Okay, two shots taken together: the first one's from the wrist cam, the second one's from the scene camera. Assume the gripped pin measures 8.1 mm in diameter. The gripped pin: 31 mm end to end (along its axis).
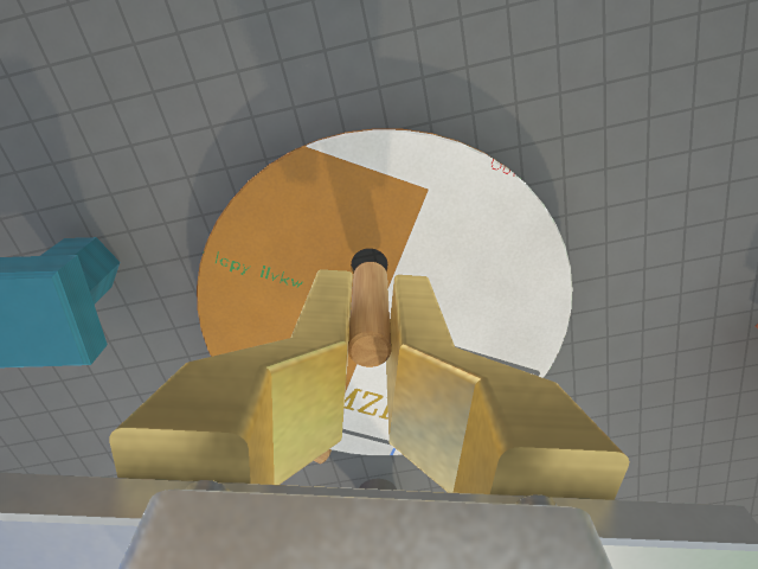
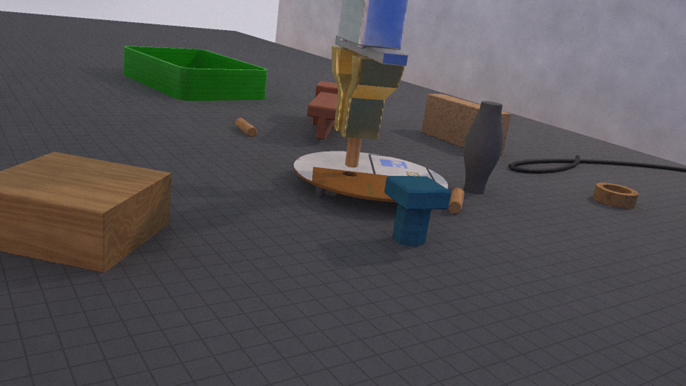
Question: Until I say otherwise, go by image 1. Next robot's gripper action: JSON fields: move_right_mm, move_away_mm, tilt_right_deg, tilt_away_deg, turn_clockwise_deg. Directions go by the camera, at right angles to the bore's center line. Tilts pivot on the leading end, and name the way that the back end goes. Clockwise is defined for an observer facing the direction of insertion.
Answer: {"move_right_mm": -0.3, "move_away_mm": -0.4, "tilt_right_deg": 0, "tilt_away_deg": 0, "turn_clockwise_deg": 0}
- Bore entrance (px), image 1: (369, 265)
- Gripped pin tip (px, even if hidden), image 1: (370, 276)
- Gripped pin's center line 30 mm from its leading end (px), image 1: (369, 348)
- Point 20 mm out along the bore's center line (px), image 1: (368, 306)
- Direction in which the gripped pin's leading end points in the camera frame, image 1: [-0.01, -0.46, 0.89]
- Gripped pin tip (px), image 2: (351, 165)
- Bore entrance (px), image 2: (349, 174)
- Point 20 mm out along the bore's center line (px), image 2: (354, 142)
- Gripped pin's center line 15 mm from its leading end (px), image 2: (354, 142)
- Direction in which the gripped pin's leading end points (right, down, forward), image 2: [-0.13, 0.94, 0.31]
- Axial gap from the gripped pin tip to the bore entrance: 5.1 mm
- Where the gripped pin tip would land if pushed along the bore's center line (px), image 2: (350, 173)
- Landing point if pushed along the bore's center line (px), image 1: (370, 266)
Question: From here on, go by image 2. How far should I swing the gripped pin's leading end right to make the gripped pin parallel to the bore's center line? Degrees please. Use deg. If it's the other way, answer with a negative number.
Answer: 0.0
